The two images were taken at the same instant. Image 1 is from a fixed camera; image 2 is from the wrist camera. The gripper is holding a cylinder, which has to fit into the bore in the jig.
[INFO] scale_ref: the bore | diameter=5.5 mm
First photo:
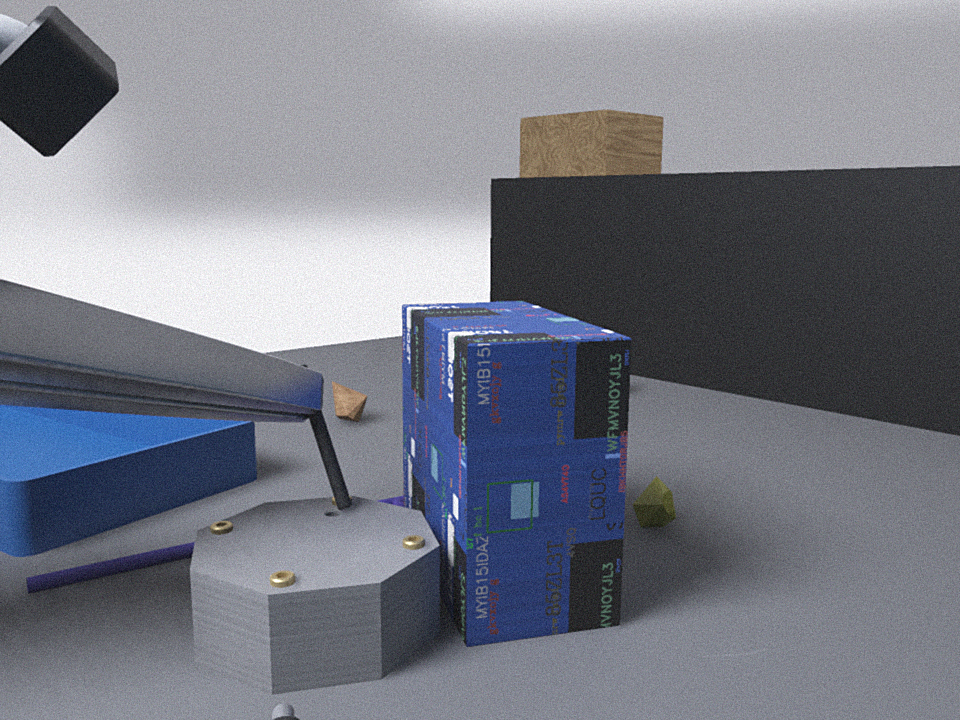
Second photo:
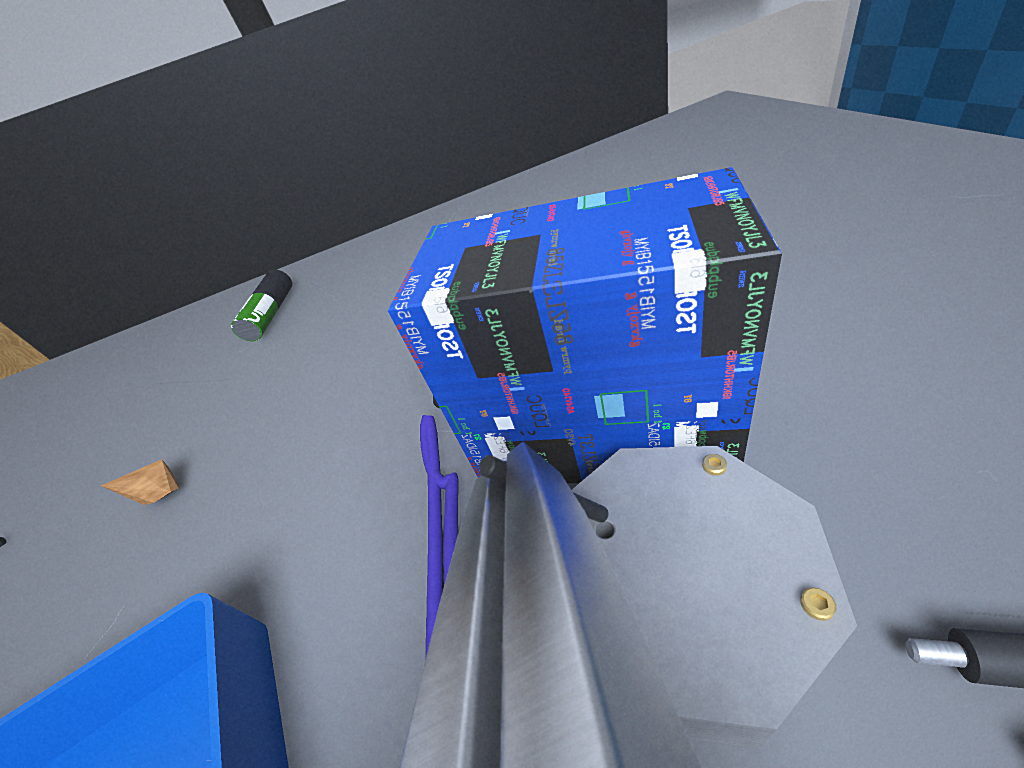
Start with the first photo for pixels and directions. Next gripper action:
Swing the cylinder's back end 16° right and 23° closer to the camera, pivoting on its tip. Shift the cylinder 4.0 mm left and 1.1 mm closer to the camera. Then push it straight in.
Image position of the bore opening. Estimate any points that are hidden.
(333, 513)
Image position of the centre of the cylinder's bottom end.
(345, 508)
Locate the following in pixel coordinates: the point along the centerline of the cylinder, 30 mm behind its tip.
(318, 425)
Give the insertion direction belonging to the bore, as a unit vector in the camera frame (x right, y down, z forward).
[-0.01, 0.98, 0.18]
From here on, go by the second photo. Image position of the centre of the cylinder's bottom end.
(601, 514)
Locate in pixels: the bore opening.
(604, 529)
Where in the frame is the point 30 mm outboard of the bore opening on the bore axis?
(592, 472)
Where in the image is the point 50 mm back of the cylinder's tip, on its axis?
(490, 467)
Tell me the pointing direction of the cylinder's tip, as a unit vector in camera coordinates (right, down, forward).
[0.64, 0.41, 0.65]
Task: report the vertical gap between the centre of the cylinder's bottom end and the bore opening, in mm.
1.1 mm
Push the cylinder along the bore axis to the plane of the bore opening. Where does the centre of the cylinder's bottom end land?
(602, 516)
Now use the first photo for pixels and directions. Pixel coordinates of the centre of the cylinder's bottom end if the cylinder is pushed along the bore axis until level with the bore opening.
(345, 511)
